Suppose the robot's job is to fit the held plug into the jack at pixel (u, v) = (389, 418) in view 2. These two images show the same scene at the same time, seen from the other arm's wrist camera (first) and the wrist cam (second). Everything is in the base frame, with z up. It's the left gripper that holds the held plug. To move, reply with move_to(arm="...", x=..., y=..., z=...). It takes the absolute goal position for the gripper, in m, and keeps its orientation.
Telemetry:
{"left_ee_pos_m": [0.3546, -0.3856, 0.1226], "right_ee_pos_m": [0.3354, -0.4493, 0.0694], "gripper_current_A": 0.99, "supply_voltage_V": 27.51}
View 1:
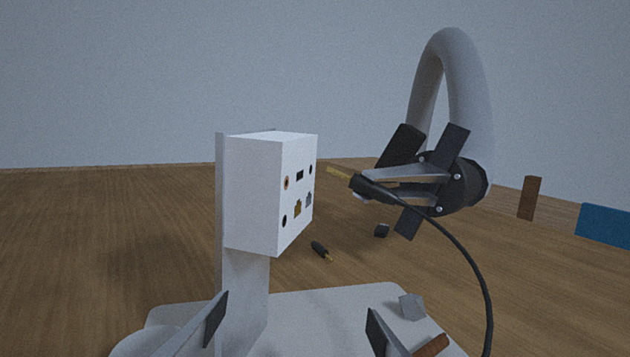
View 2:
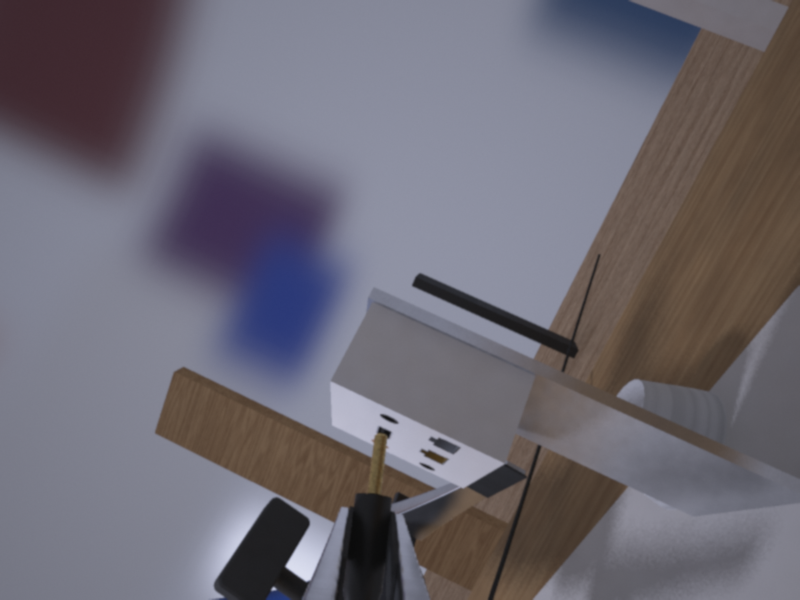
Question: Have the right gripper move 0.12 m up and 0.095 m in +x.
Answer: move_to(arm="right", x=0.4304, y=-0.4493, z=0.1894)
